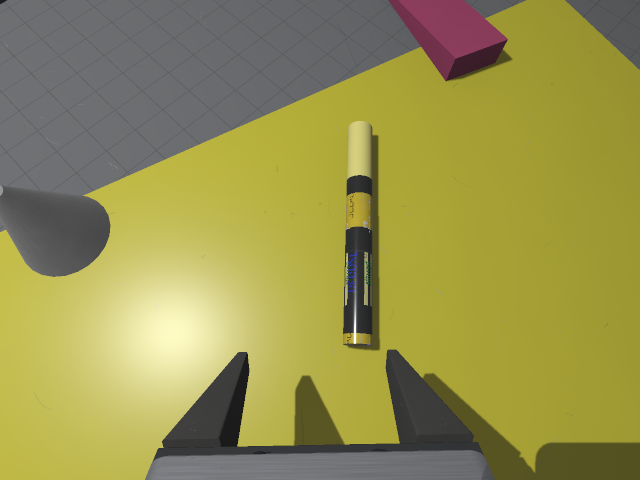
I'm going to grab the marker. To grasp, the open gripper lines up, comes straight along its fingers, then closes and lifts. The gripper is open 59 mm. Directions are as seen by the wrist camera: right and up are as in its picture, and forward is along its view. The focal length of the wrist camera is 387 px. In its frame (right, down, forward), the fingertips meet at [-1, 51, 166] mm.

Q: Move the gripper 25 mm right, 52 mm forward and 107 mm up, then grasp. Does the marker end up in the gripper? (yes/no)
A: no
